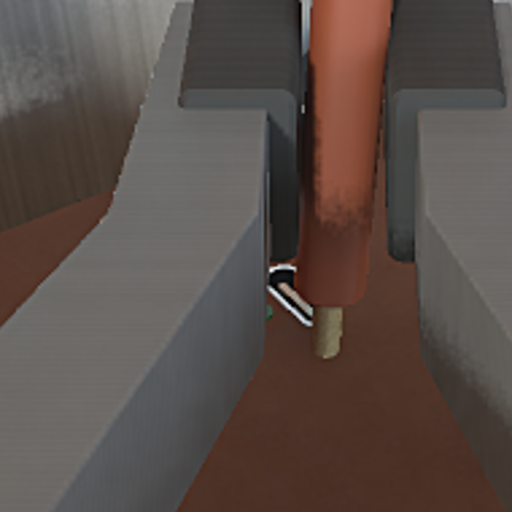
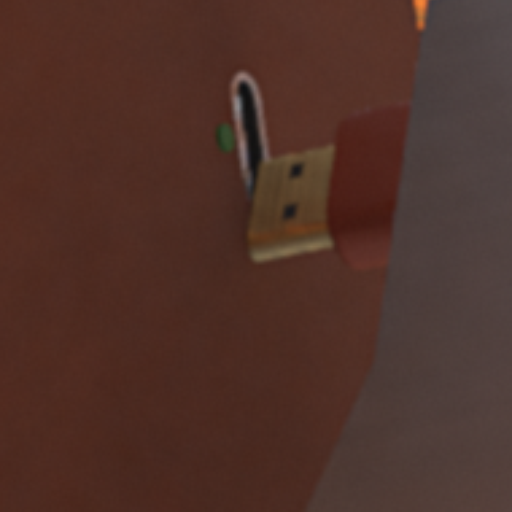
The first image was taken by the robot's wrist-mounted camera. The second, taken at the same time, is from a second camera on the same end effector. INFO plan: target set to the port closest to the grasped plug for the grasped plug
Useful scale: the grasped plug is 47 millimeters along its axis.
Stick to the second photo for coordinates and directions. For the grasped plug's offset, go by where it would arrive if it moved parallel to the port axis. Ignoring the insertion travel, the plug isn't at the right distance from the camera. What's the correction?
Move it farther from the camera.

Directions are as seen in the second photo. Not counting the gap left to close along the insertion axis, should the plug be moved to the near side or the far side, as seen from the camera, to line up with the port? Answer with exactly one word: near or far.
far

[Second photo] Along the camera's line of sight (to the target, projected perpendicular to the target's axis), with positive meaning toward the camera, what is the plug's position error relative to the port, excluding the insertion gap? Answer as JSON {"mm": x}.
{"mm": 1.6}

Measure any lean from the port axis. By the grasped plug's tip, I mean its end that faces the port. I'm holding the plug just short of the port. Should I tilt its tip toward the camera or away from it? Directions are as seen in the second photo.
Away from the camera.

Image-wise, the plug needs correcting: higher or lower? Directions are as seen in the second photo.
Higher

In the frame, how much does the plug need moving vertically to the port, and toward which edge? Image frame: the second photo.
5.1 mm, toward the top edge

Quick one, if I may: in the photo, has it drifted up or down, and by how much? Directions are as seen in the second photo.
Down, 5.1 mm

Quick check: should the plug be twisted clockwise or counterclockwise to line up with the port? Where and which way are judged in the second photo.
counterclockwise

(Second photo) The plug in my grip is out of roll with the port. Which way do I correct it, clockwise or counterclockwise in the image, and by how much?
Counterclockwise, by 37°.

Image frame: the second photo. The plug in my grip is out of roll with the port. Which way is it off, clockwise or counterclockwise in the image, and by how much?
Clockwise, by 37°.
